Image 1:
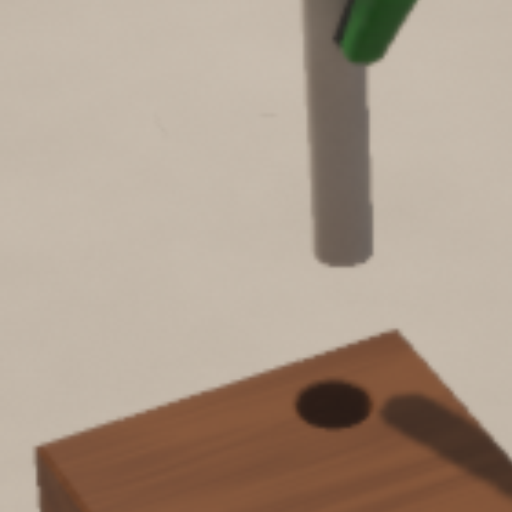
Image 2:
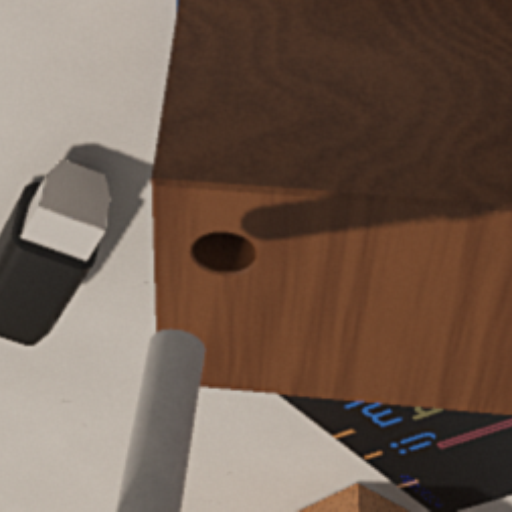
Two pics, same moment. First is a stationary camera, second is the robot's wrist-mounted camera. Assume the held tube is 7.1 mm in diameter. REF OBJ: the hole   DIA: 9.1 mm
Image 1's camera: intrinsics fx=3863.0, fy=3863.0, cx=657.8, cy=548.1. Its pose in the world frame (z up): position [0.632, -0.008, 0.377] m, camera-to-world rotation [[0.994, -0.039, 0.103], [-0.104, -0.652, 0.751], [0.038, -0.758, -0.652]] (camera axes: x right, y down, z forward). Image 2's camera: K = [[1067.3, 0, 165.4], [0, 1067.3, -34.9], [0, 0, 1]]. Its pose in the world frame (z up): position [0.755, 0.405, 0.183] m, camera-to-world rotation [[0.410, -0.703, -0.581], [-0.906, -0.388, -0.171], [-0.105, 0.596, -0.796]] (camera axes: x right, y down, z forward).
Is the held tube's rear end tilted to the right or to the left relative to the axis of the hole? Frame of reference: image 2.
left

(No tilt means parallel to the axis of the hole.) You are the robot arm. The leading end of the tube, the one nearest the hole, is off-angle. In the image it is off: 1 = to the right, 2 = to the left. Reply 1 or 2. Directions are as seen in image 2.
1

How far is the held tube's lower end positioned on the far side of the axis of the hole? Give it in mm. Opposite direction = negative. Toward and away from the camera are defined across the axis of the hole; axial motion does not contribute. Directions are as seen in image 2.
-3.9

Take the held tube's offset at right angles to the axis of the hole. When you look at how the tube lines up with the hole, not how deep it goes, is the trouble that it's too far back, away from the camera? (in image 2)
No
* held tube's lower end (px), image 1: (343, 250)
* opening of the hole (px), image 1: (334, 403)
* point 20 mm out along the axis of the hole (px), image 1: (331, 269)
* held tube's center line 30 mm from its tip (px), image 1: (333, 29)
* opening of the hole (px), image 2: (224, 254)
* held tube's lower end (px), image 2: (177, 346)
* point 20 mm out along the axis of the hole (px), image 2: (214, 382)
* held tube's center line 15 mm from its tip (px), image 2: (157, 460)
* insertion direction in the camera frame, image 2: [0.11, -0.60, 0.80]
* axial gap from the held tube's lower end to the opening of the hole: 18.1 mm
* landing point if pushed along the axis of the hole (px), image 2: (189, 232)
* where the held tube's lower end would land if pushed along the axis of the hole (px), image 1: (346, 371)
